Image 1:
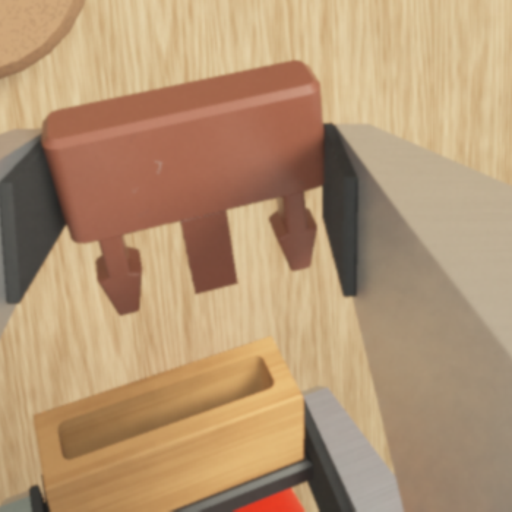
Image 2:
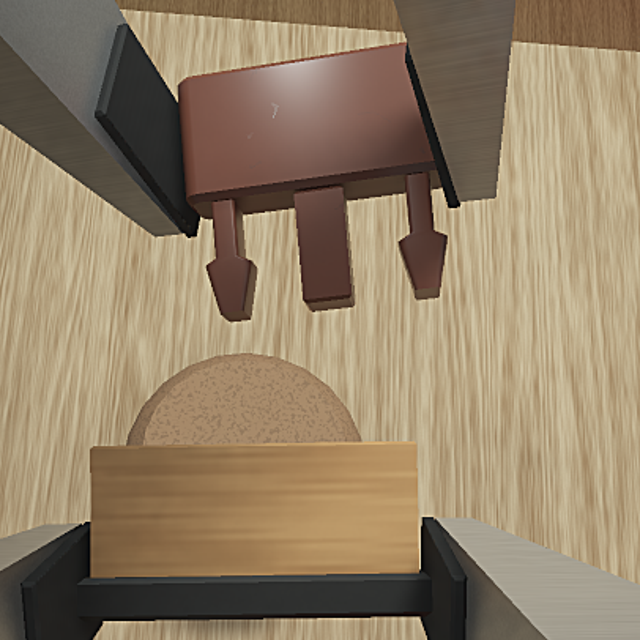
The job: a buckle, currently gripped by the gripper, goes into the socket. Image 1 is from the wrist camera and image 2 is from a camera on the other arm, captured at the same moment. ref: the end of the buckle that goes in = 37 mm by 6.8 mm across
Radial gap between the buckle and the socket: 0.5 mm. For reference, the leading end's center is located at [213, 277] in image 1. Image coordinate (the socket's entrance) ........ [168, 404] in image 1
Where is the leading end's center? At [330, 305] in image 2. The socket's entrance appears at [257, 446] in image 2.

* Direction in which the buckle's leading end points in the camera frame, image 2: [0.09, 1.00, -0.04]
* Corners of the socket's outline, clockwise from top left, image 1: [56, 423], [261, 353], [277, 386], [63, 462]
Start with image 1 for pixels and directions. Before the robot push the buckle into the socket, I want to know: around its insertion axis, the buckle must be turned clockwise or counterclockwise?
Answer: Counterclockwise
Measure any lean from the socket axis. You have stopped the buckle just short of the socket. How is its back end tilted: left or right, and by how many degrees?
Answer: Left, 4°
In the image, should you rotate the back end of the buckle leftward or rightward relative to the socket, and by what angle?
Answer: Rightward, 4°
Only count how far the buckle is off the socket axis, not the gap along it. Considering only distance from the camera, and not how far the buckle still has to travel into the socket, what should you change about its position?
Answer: Move it closer to the camera
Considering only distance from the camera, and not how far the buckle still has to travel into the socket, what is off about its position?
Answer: It is too far from the camera
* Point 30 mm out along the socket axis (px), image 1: [152, 279]
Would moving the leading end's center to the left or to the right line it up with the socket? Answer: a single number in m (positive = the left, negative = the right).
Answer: 0.0099
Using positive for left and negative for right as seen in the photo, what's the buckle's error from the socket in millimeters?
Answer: -9.9 mm
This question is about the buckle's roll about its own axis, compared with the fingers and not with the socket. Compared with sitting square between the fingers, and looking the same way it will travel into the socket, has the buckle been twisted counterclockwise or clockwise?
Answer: counterclockwise
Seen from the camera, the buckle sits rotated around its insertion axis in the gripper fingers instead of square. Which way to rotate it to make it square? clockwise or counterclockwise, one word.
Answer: clockwise
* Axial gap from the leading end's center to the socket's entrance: 0.0218 m
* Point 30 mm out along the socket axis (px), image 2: [254, 243]
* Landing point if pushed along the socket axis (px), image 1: [220, 363]
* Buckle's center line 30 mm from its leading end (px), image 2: [313, 113]
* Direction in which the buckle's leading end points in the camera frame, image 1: [0.09, 0.85, 0.51]
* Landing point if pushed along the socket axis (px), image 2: [332, 447]
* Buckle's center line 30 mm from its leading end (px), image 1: [188, 134]
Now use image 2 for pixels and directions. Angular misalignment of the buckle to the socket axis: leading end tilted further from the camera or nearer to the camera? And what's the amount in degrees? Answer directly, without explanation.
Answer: Nearer, 1°
